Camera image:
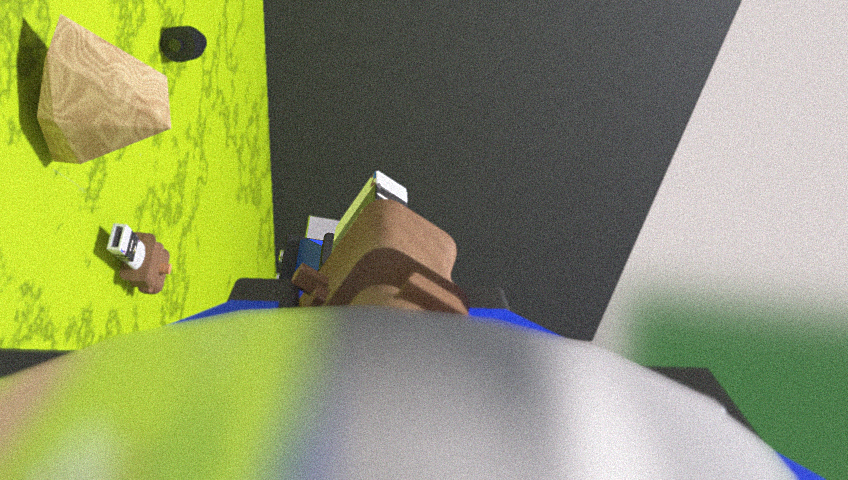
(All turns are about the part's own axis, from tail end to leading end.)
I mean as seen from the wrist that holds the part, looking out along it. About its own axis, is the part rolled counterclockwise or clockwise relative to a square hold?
clockwise

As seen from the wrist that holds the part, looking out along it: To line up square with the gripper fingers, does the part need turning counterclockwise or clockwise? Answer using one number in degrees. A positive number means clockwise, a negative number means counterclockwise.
-31

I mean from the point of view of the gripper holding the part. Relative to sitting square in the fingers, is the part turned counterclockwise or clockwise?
clockwise

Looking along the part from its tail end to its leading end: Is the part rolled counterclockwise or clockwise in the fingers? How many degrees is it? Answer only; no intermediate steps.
31° clockwise
